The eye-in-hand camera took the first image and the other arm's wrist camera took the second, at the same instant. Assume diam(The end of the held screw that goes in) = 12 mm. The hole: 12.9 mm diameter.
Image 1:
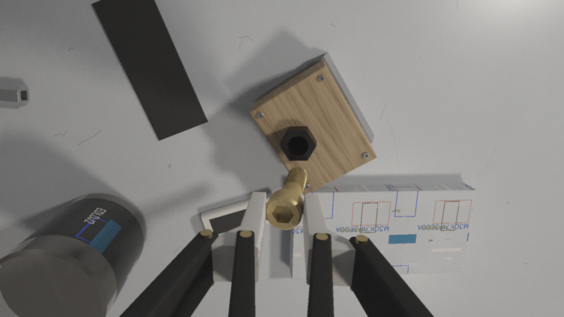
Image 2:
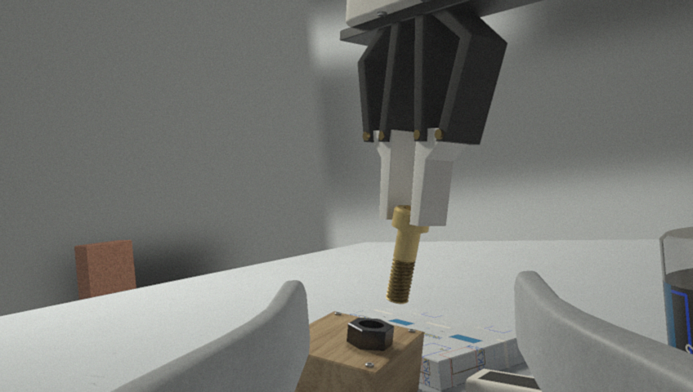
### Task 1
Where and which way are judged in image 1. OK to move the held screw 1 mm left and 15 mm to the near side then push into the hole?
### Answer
Not yet. Tilt the held screw's rear end 7° right, pivoting on its tip. Then make that move, and slide it straight in.
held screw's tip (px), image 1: (298, 175)
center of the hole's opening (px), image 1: (298, 146)
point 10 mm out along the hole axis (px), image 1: (297, 151)
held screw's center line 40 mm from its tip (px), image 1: (285, 206)
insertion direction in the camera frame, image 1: [0.07, -0.36, 0.93]
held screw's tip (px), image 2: (396, 299)
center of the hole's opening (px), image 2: (371, 324)
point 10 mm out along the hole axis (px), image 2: (373, 304)
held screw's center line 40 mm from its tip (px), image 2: (410, 224)
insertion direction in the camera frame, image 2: [-0.09, 0.99, 0.09]
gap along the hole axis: 11 mm
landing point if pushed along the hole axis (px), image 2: (394, 321)
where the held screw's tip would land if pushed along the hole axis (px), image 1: (298, 168)
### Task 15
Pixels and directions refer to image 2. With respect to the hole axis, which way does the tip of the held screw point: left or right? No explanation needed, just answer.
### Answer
left
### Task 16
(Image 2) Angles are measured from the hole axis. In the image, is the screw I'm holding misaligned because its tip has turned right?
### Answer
No
